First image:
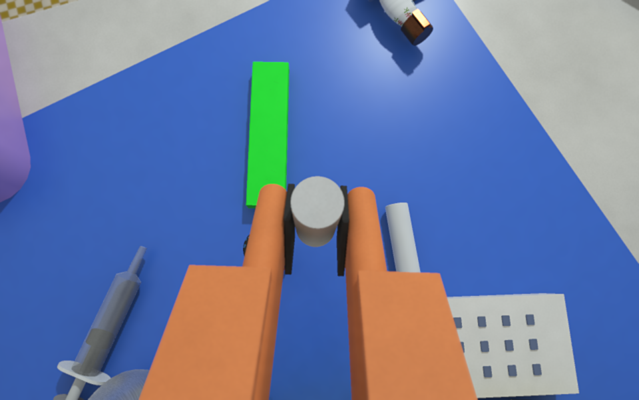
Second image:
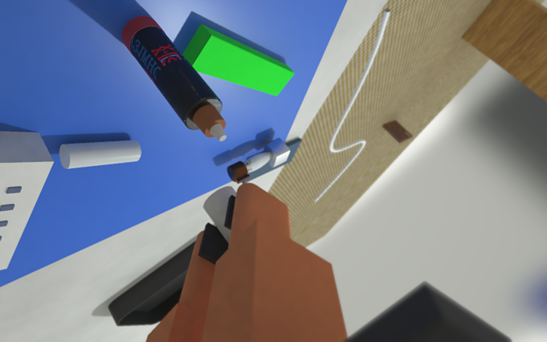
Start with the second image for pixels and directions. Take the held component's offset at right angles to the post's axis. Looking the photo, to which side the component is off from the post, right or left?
Left
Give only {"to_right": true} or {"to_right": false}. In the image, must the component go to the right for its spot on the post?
{"to_right": true}
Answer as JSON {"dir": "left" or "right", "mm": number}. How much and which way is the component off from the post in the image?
{"dir": "left", "mm": 15.4}
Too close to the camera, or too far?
Too far.
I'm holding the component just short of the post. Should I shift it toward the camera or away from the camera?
I should shift it toward the camera.
